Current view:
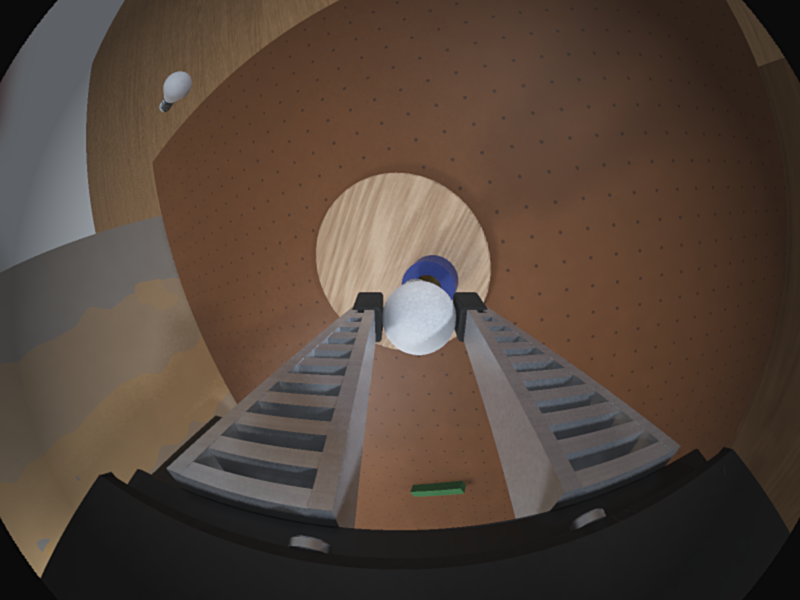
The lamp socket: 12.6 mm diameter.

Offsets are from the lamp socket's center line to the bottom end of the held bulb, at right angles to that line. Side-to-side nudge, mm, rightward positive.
4.6 mm
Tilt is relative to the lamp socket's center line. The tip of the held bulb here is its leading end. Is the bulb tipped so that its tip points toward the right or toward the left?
Its tip points toward the left.
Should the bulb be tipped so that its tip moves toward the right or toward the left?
Its tip should move toward the right.
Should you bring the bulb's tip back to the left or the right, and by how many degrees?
The right, 18°
